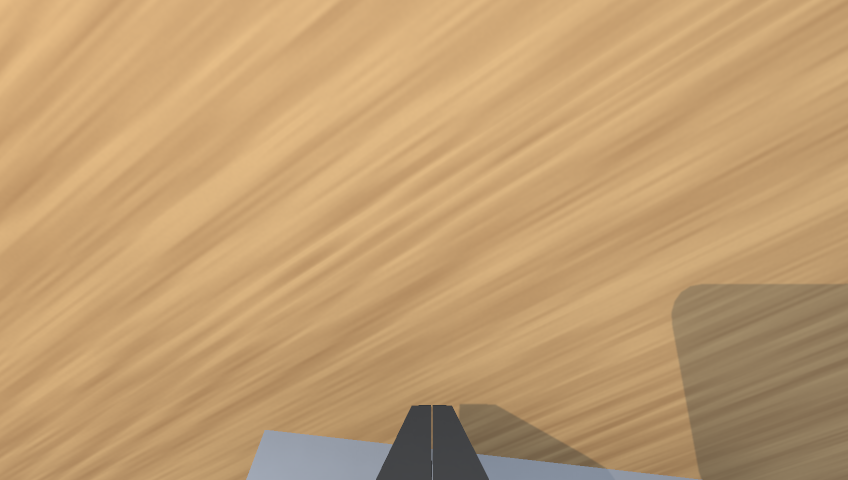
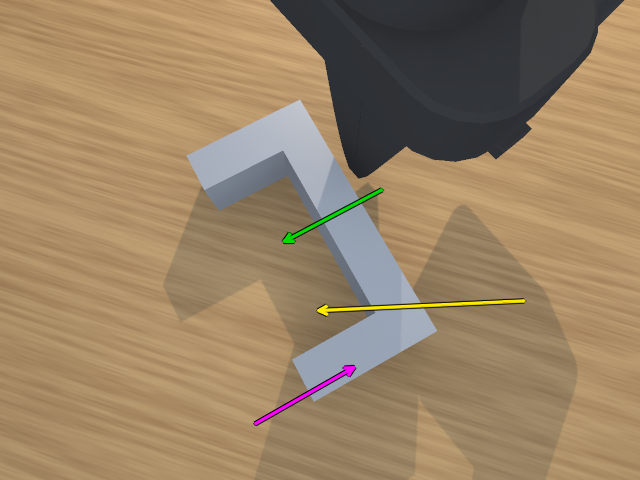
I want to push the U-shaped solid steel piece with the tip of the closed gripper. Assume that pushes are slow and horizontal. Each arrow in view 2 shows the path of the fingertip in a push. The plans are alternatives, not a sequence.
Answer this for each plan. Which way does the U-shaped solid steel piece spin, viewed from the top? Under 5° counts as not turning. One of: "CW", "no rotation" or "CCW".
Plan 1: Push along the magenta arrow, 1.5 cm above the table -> CCW
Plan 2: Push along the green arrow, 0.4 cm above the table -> CCW
